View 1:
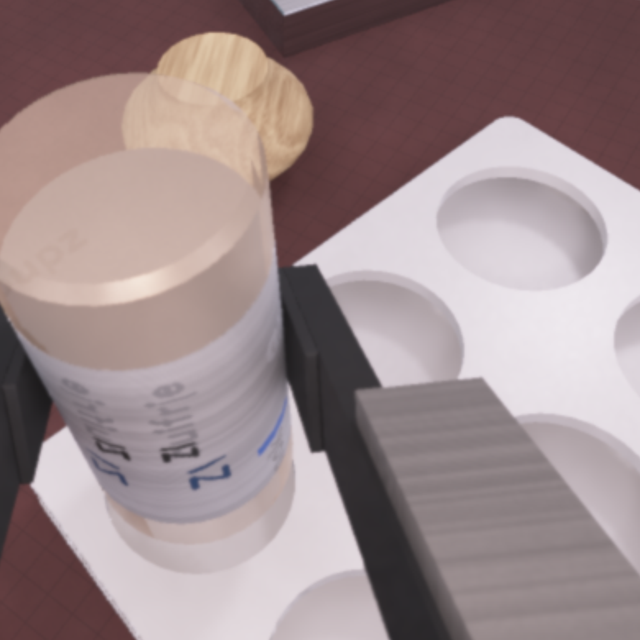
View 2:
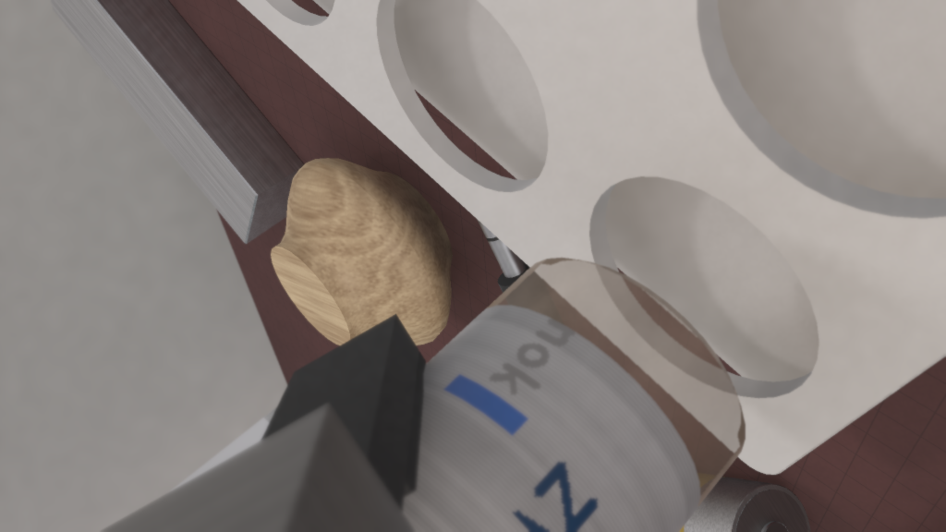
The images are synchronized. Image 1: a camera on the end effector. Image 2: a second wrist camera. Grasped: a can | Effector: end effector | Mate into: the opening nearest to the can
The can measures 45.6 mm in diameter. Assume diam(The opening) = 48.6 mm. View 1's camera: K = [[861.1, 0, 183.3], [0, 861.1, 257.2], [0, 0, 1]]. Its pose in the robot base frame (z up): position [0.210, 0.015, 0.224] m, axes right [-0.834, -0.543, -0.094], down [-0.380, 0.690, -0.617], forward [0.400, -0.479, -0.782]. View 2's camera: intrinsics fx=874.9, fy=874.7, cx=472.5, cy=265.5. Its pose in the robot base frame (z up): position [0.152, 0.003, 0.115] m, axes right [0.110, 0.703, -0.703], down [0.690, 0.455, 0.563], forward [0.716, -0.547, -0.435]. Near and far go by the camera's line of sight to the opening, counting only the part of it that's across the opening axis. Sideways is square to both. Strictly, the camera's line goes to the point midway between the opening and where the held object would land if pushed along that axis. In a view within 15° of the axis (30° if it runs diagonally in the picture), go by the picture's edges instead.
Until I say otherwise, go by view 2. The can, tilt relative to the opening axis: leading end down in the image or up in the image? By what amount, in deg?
3 degrees up
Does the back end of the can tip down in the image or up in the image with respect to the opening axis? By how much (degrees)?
3 degrees down
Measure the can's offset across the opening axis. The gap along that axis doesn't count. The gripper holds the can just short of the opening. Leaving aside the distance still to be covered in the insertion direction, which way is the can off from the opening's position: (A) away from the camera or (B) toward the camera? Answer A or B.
B
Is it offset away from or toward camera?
Toward
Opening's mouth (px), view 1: (198, 476)
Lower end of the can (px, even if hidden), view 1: (194, 449)
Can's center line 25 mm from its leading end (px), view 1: (178, 398)
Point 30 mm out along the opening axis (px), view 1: (187, 420)
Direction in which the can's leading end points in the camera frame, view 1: [0.14, 0.61, 0.78]
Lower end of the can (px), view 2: (630, 359)
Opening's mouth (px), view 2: (693, 291)
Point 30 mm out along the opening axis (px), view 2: (586, 396)
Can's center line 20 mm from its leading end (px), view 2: (555, 440)
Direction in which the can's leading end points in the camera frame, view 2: [0.67, -0.60, 0.43]
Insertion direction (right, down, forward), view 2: [0.70, -0.56, 0.43]
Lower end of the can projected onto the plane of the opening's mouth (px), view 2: (702, 289)
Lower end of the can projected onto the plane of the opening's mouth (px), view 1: (201, 486)
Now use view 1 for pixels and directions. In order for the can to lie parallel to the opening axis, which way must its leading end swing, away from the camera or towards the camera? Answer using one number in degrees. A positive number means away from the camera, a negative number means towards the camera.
0
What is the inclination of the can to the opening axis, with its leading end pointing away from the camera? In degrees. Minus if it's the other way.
0
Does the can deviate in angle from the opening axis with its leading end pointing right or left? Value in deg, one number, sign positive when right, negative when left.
3
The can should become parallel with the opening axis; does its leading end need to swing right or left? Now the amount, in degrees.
3 degrees left
